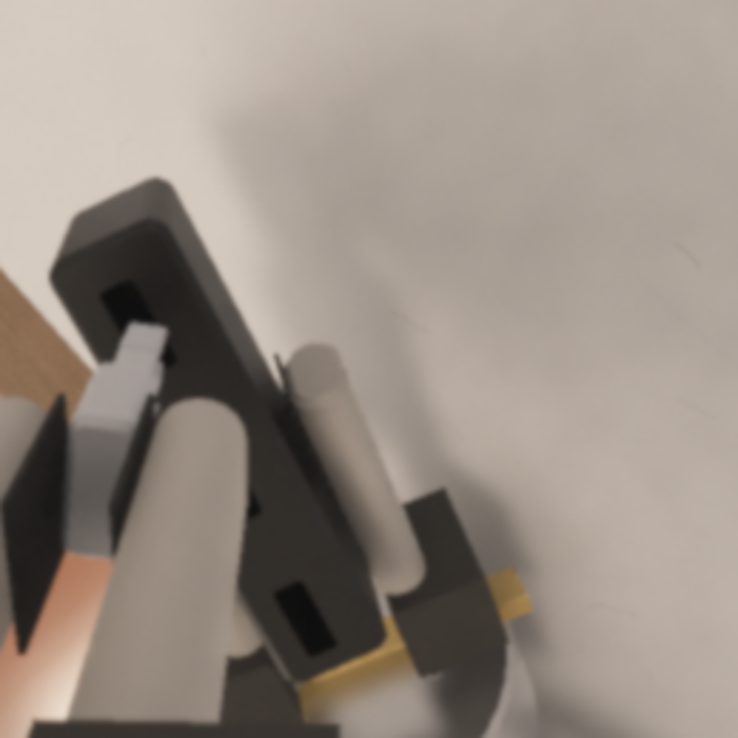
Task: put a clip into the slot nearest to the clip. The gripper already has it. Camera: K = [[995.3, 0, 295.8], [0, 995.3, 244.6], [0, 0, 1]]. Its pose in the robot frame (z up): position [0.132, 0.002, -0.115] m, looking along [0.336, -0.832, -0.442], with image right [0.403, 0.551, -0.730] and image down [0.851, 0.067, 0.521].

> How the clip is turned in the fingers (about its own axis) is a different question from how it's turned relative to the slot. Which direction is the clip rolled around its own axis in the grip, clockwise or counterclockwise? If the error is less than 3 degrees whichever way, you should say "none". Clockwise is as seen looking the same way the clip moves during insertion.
clockwise
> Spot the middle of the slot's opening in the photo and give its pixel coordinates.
[138, 328]
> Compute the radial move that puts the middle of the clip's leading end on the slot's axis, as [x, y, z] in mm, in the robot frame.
[-2.2, -0.3, 0.5]
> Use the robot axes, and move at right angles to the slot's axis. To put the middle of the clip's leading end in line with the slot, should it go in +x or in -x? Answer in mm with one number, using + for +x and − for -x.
-2.2
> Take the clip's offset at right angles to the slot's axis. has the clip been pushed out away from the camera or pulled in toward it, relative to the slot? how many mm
pushed out away from the camera, 1.5 mm
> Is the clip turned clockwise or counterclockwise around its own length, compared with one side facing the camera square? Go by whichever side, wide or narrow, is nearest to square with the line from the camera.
counterclockwise
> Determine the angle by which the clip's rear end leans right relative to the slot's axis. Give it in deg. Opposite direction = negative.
-7
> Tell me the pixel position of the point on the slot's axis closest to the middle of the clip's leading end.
[134, 358]
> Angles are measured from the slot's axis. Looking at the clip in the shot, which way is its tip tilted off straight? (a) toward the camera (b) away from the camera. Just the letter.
a
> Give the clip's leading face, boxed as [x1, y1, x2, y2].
[122, 323, 166, 412]
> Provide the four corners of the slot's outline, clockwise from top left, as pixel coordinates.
[97, 293], [131, 277], [179, 362], [146, 378]
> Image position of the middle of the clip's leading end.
[144, 368]
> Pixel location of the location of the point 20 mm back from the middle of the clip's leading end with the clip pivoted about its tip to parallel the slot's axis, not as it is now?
[137, 430]
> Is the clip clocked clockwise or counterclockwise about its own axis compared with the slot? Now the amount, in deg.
clockwise, 33 degrees
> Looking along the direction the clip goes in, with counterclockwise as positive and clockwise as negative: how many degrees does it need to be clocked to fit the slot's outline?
33°
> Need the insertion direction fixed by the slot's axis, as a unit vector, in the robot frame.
[0.02, -0.86, -0.51]
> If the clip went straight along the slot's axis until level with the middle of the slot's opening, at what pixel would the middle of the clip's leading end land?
[147, 337]
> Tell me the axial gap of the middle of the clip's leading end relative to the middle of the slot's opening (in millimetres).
12.0 mm
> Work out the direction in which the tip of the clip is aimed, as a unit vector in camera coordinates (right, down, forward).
[0.03, -0.33, 0.94]
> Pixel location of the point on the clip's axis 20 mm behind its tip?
[119, 434]
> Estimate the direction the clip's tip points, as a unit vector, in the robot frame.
[0.05, -0.79, -0.61]
